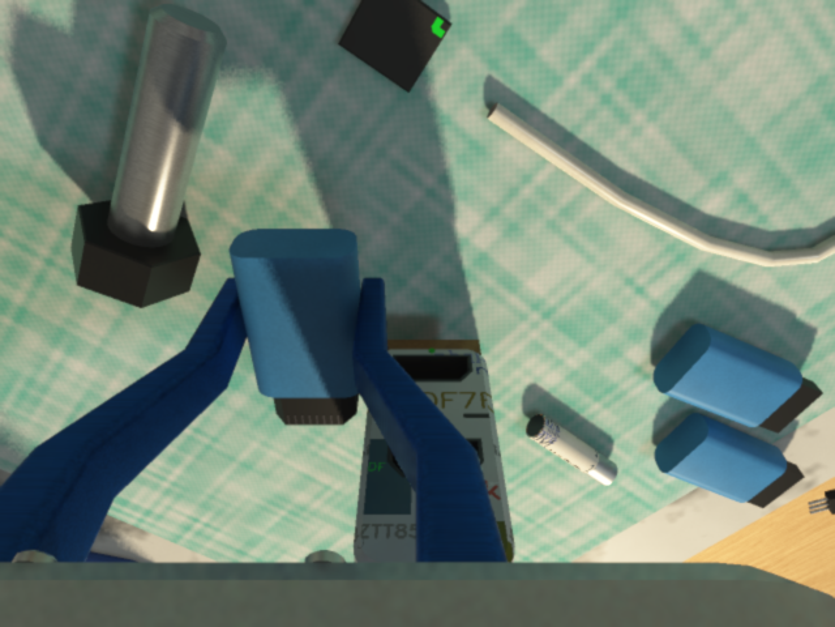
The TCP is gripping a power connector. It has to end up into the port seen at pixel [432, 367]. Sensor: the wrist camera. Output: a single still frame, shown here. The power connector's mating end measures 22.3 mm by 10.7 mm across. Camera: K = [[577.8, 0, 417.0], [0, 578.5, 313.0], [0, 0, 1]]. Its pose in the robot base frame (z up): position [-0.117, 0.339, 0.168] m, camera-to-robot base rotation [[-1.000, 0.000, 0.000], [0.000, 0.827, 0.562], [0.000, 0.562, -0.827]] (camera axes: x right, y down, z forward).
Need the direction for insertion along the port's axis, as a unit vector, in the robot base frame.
[0.00, 1.00, 0.00]

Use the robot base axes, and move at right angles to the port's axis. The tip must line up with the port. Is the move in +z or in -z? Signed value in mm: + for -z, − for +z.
19.3

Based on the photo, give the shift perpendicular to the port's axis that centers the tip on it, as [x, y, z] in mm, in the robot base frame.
[-32.4, 0.0, -19.3]

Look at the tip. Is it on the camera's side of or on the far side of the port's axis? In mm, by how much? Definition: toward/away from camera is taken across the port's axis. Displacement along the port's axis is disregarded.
16.2 mm to the camera's side

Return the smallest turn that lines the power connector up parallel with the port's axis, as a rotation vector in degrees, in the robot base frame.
[1, 0, 0]

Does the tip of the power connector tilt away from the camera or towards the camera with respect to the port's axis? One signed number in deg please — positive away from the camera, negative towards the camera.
0.8

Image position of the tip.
[317, 411]

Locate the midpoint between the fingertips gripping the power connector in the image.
[307, 298]

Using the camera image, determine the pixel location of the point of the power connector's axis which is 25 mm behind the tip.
[307, 340]

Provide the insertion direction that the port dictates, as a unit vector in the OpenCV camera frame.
[0.00, 0.83, 0.56]

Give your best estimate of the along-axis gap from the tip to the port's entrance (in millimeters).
0.2

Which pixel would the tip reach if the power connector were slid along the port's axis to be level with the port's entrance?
[317, 412]
